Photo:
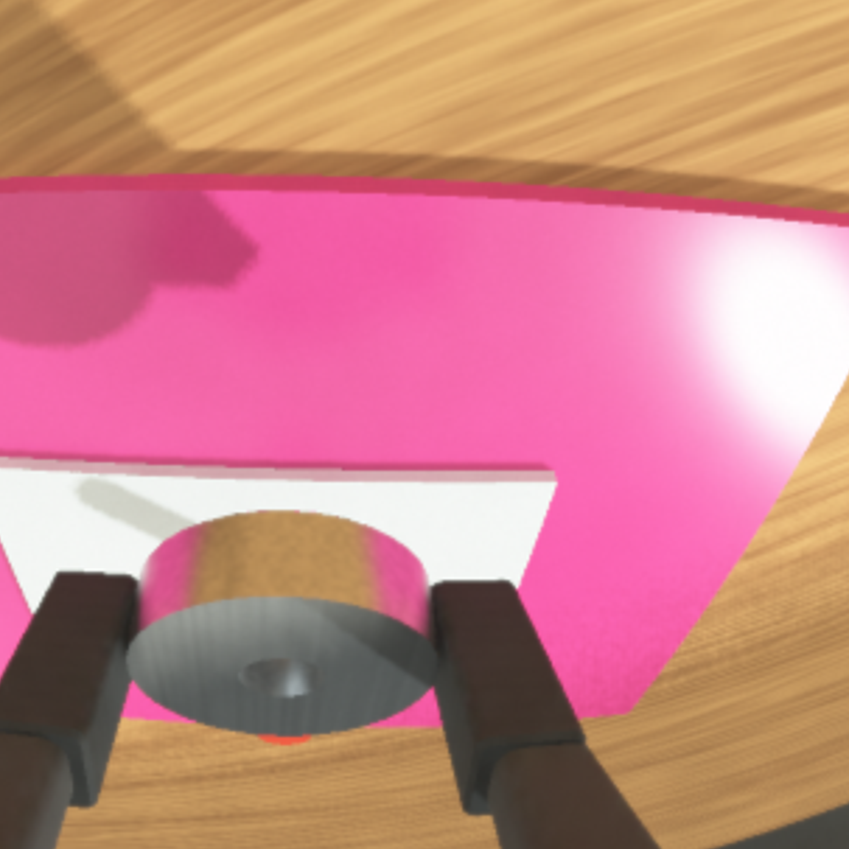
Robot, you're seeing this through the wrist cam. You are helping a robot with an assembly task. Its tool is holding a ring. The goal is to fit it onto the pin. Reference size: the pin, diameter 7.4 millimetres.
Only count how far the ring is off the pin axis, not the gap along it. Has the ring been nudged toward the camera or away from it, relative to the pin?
Toward it
